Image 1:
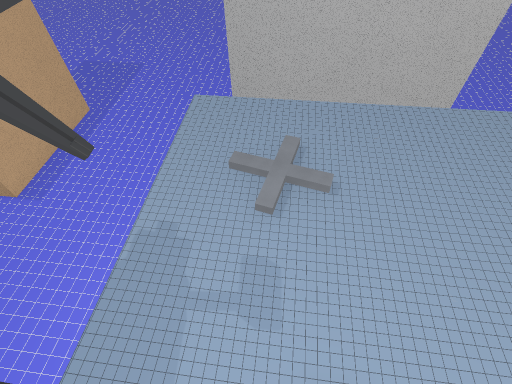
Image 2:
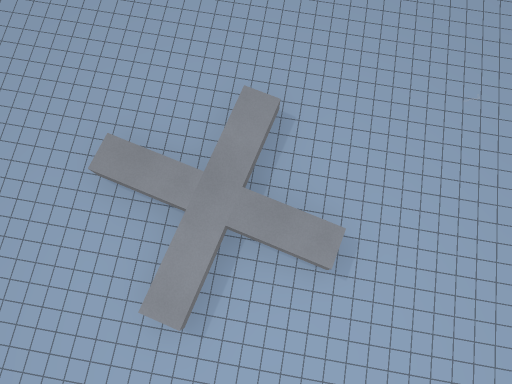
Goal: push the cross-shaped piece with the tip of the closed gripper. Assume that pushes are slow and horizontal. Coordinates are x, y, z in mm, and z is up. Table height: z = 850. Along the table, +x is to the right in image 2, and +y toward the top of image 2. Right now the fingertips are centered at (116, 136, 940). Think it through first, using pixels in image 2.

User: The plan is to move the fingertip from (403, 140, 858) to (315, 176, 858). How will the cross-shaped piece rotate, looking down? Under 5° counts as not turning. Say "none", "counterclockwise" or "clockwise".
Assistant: Center of mass: (215, 200)
Path: (409, 280) to (231, 207)
The line of the push goes through the center of mass.
That leaves almost no lever to turn it.
Answer: none
